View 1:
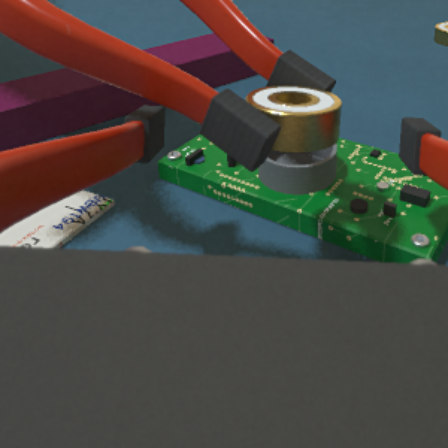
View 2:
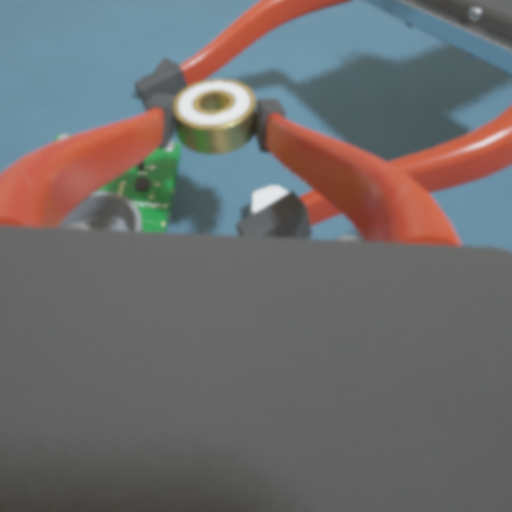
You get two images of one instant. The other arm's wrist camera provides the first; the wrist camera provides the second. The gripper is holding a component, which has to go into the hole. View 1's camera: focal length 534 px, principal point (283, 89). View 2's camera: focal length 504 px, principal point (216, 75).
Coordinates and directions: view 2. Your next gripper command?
Swing the component's top 8° right, pivoting on its lower end. Shift the component 45.8 mm left and 14.3 mm toward the camera. Then guide it straight in.
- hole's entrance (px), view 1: (297, 146)
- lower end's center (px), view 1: (291, 133)
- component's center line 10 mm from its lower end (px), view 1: (293, 103)
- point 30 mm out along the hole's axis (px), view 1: (297, 81)
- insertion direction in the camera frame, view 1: [0.01, 0.92, 0.40]
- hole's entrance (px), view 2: (95, 224)
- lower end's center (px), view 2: (216, 127)
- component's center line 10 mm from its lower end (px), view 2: (214, 105)
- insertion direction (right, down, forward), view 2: [-0.04, 0.85, 0.53]
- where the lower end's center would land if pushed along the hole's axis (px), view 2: (213, 189)
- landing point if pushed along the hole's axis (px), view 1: (292, 215)
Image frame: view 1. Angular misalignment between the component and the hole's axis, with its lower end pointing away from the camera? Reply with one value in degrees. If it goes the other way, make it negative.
-7
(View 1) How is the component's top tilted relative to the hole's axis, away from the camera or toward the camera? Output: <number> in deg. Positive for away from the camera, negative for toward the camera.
7
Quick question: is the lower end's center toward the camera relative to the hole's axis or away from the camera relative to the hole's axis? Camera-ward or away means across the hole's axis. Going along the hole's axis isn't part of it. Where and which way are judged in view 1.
toward
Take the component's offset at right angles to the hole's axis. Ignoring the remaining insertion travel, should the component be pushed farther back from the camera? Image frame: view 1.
Yes.
